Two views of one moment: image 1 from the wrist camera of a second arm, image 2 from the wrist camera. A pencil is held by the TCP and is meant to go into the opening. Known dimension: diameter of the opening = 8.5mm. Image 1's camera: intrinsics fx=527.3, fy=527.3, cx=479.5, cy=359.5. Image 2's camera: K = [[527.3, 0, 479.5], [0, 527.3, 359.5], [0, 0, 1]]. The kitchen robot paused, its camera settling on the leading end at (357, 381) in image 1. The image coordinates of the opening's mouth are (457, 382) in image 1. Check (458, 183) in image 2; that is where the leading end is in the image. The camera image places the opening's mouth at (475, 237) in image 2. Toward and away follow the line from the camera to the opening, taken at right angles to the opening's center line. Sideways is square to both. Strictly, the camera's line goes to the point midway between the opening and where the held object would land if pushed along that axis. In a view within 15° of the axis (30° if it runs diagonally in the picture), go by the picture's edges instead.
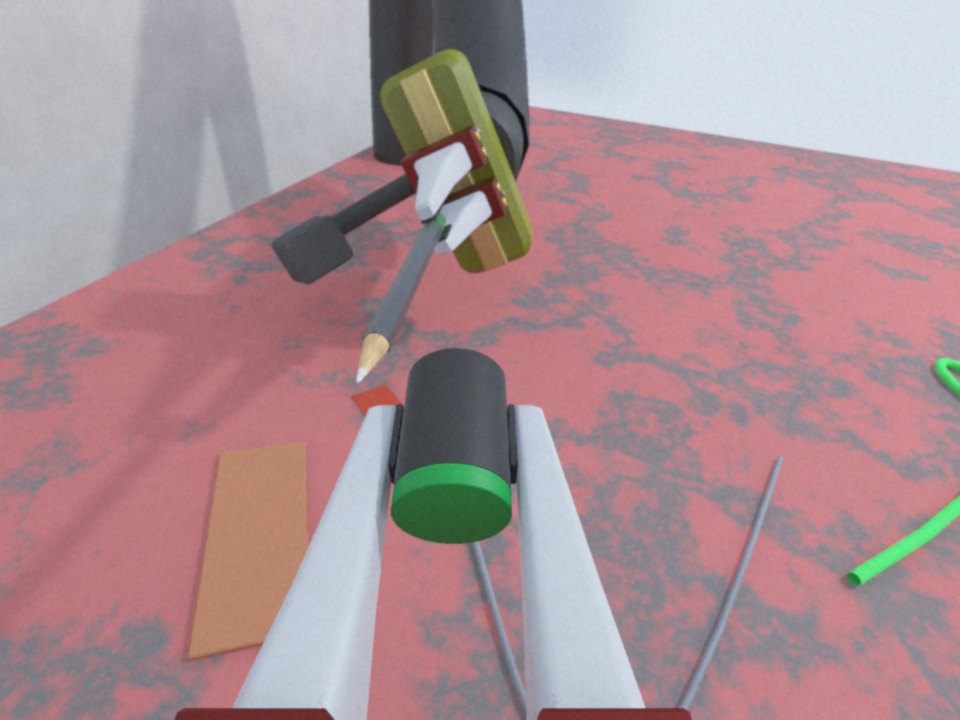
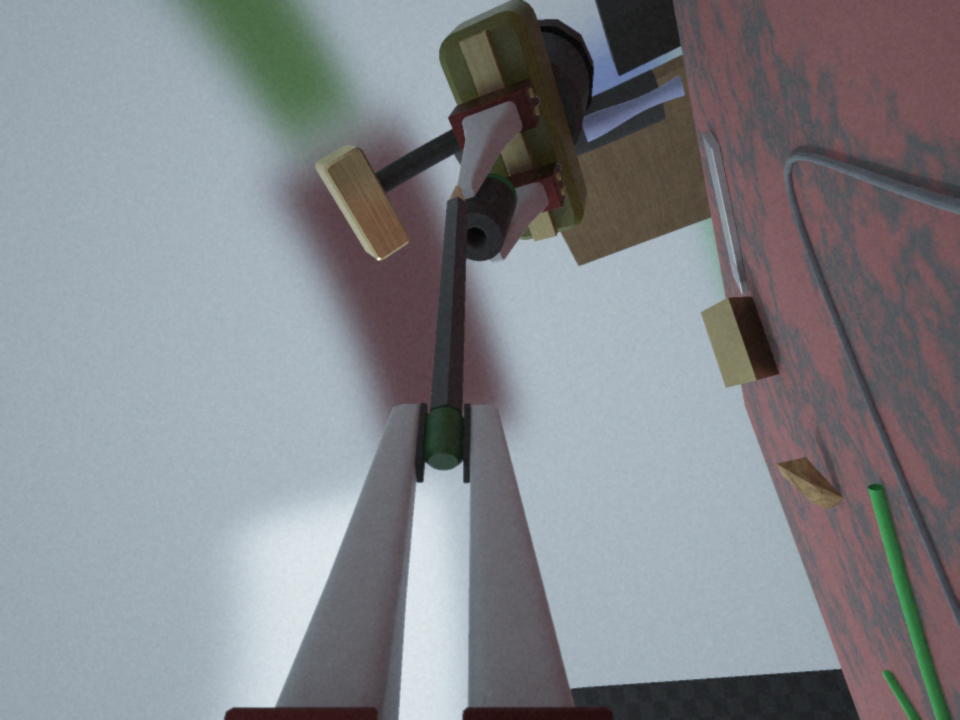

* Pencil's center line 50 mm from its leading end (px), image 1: (402, 290)
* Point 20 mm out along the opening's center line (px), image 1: (459, 324)
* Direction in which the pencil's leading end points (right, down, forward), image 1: [-0.09, 0.55, -0.83]
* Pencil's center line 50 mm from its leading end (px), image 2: (453, 264)
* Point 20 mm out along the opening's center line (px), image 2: (463, 266)
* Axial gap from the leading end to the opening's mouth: 4.4 mm
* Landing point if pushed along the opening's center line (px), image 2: (461, 177)
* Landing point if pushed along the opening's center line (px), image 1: (354, 395)

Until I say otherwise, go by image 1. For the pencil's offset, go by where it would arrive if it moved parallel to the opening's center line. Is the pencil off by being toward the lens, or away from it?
Away from the lens, 9.0 mm.

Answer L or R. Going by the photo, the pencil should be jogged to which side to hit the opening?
R

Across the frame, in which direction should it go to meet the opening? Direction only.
right

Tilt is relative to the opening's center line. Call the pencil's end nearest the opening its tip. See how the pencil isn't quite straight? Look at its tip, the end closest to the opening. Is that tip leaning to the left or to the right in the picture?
Left

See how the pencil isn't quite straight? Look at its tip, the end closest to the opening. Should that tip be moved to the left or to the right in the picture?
Right

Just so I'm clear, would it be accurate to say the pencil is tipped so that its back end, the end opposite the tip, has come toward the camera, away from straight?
No

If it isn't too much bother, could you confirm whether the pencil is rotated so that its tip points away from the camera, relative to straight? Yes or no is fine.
No
